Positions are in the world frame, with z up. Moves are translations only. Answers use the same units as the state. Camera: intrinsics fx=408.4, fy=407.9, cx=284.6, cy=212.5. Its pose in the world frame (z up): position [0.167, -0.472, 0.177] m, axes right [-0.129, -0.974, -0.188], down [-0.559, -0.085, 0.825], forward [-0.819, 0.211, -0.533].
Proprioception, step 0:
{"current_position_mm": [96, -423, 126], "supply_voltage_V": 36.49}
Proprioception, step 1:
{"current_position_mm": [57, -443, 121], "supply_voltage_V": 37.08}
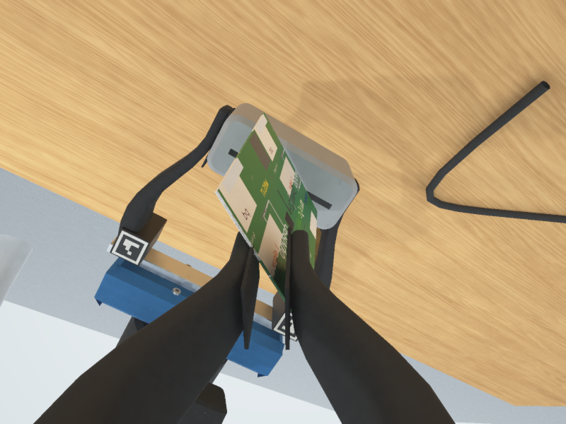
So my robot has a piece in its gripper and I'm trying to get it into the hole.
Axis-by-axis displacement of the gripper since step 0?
[-39, -20, -5]

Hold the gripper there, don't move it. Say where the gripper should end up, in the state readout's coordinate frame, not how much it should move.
[57, -443, 121]
